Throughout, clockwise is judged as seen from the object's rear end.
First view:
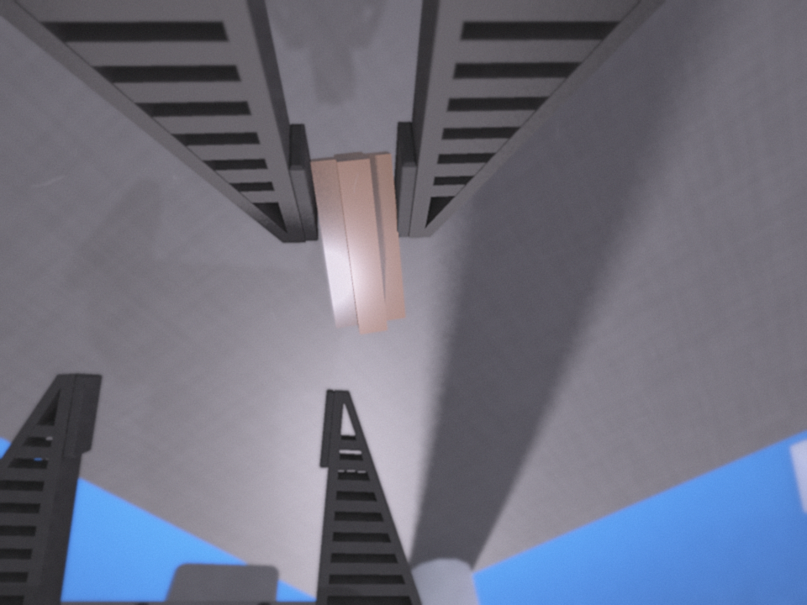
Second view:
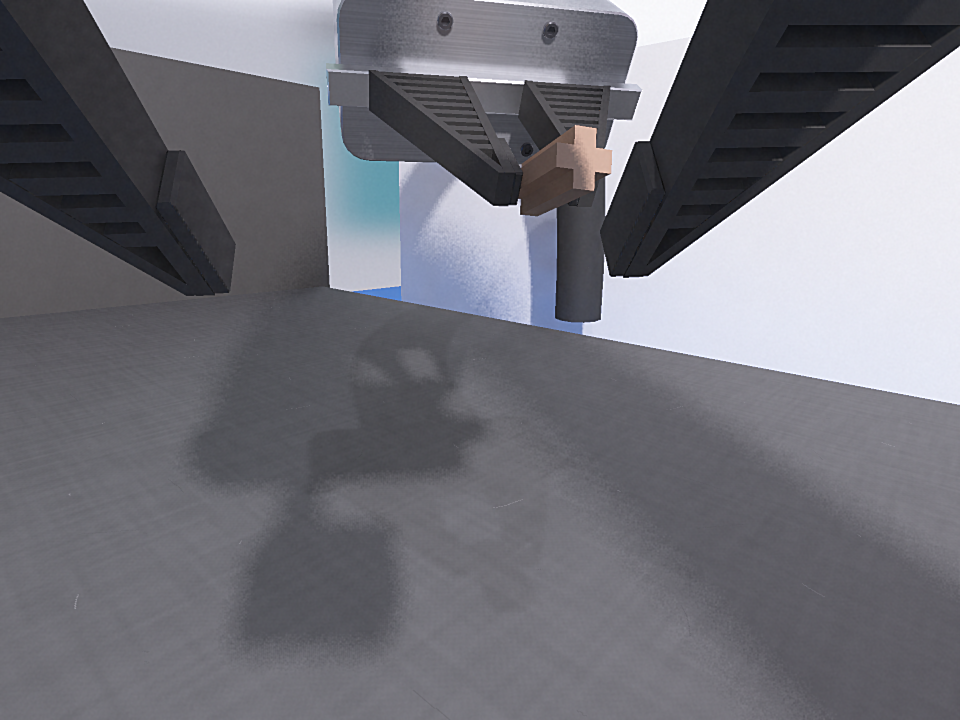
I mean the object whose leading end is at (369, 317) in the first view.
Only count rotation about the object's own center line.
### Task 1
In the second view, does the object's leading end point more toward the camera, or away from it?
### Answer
Toward

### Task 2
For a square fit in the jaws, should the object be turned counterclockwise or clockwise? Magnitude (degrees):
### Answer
Clockwise, 4°

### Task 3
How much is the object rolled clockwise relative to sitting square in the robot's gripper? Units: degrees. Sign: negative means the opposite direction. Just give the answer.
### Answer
-4
